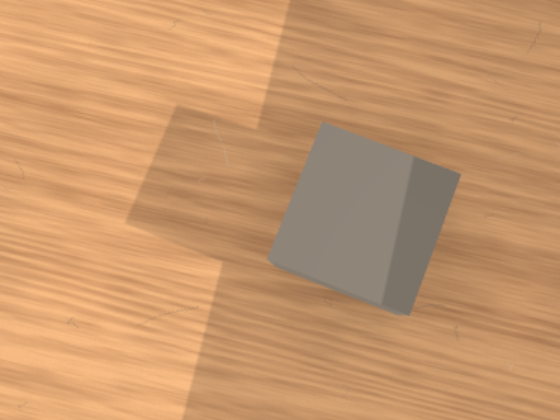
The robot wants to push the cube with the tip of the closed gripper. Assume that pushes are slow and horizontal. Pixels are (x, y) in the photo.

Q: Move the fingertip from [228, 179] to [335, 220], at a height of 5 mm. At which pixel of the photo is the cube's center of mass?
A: [362, 224]

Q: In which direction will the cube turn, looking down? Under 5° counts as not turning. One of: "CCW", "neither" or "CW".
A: neither
